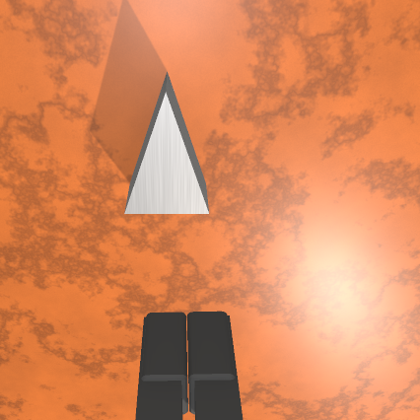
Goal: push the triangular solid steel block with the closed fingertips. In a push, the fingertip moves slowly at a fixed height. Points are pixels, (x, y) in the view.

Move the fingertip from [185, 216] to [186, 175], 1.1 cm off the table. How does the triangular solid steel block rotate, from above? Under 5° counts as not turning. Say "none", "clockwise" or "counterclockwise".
counterclockwise
